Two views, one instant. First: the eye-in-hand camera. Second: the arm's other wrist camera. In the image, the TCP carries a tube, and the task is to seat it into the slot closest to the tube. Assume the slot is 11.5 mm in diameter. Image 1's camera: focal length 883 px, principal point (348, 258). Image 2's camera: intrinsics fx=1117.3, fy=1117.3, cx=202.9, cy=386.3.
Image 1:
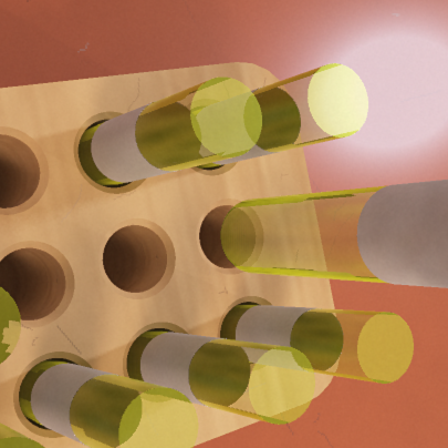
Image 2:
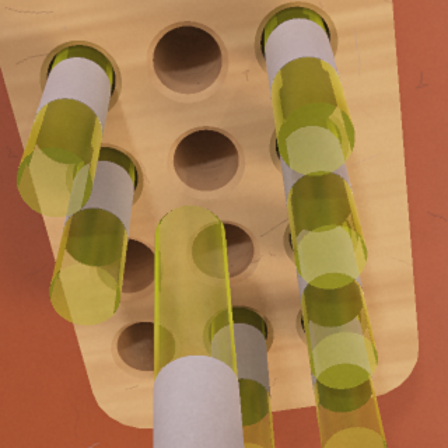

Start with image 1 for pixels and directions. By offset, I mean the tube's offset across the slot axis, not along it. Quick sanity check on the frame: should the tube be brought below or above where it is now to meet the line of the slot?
Below

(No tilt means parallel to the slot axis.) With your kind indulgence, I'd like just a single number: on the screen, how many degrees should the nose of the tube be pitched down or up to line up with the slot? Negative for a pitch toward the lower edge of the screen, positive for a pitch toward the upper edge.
-2°

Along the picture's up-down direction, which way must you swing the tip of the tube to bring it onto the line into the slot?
Downward

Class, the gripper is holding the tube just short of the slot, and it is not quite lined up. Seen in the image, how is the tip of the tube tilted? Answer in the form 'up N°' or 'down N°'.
up 2°

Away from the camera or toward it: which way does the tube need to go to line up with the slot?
toward

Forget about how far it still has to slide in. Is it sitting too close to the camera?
No

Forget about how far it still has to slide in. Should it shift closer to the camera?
Yes

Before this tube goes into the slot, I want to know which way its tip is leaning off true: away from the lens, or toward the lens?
Away from the lens

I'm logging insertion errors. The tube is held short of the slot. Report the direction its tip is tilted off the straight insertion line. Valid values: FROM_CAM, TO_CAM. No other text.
FROM_CAM

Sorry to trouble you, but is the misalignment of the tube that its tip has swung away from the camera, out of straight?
Yes
